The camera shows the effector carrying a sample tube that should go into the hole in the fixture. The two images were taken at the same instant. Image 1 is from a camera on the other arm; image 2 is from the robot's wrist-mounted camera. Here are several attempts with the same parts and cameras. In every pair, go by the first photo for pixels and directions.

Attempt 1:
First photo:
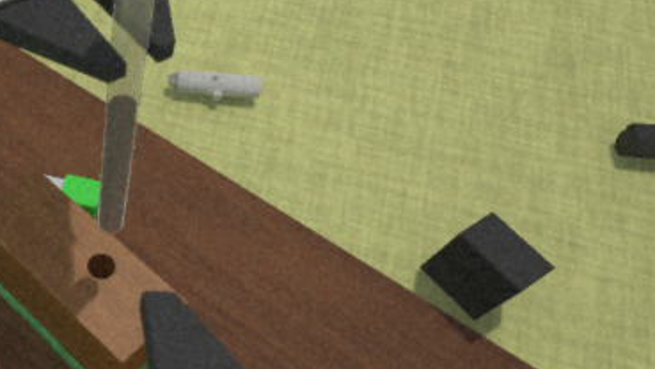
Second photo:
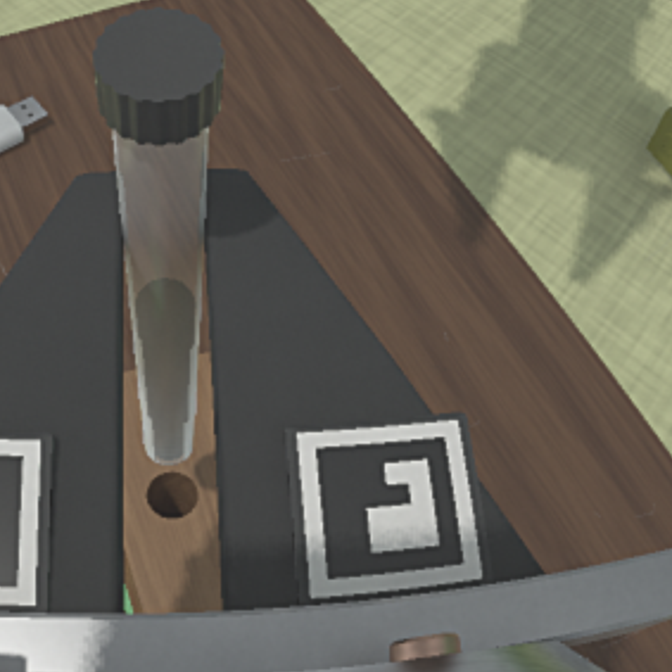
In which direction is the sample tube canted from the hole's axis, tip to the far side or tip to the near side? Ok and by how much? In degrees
near side, 5°

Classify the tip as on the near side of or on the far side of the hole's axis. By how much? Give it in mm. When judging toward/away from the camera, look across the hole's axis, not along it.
far side, 1 mm

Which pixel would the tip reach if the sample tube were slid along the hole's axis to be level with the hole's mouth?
(103,263)

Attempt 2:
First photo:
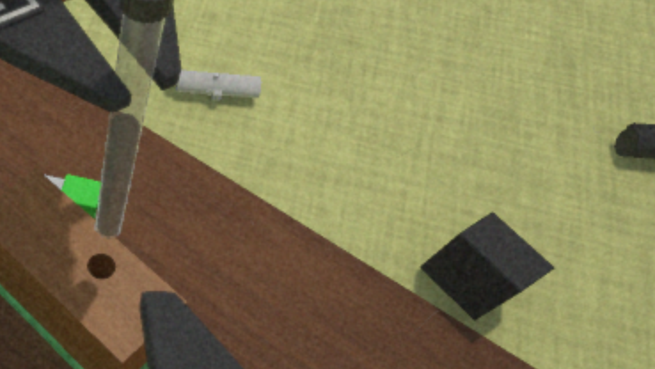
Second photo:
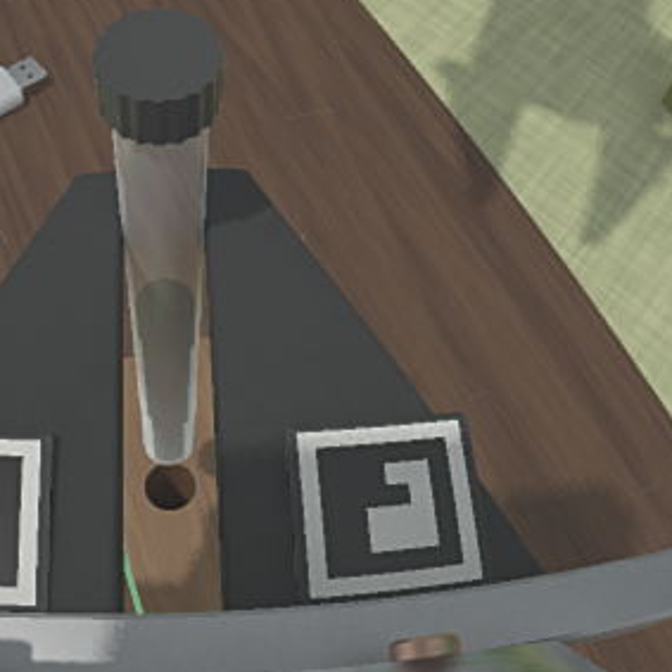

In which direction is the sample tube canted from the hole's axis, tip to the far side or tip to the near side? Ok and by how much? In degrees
0°

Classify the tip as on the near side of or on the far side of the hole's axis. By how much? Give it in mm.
0 mm

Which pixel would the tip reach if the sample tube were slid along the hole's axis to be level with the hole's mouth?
(101,266)

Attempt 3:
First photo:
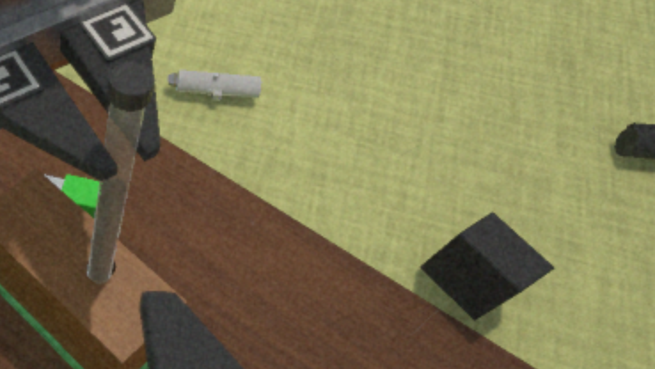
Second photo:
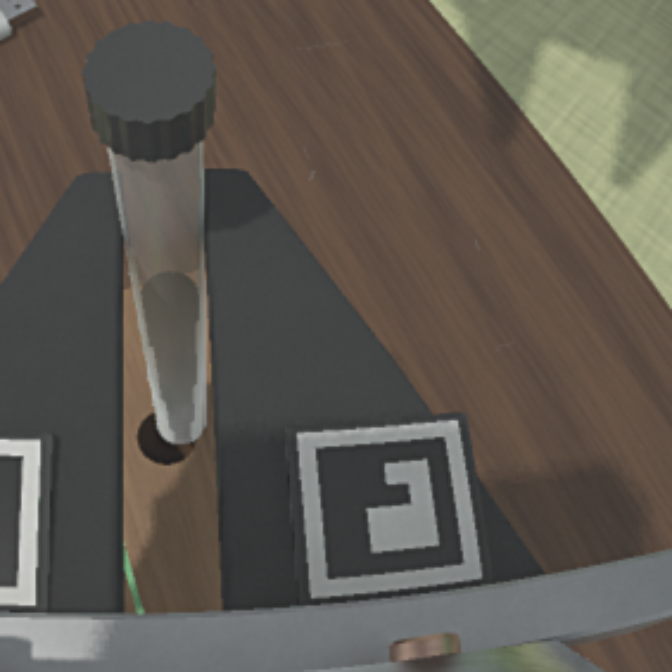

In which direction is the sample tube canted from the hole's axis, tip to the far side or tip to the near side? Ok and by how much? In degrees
near side, 3°

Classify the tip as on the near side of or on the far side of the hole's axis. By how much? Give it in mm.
near side, 4 mm

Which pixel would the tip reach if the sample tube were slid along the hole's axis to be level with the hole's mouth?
(98,274)
